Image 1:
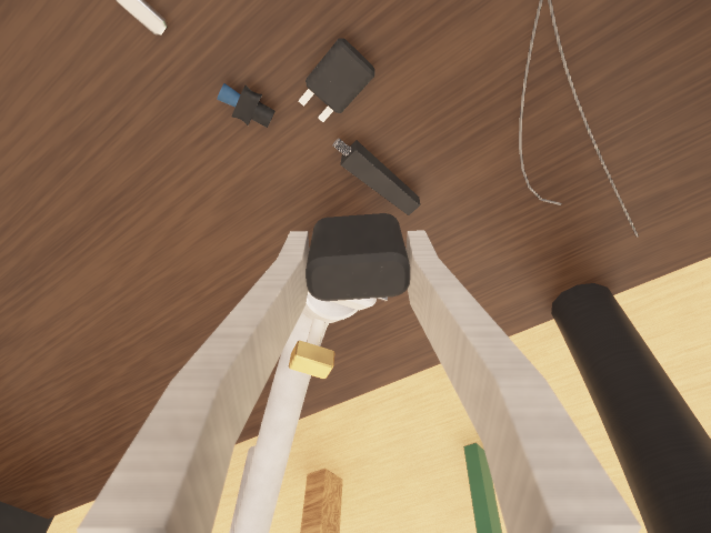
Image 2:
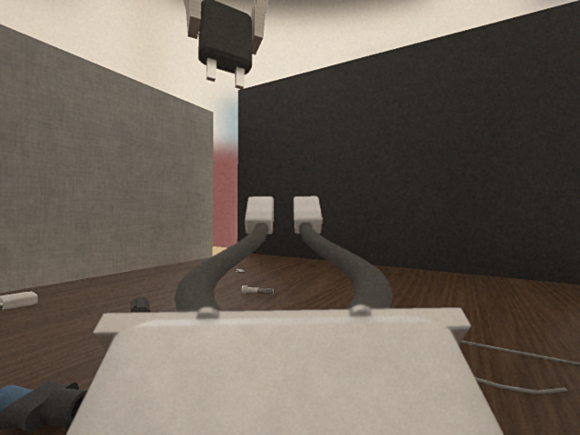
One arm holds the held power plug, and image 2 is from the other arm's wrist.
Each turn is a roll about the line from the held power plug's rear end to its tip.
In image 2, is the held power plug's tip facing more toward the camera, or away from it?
Toward

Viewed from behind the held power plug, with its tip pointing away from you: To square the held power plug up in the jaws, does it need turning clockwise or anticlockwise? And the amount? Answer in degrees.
Clockwise, 4°
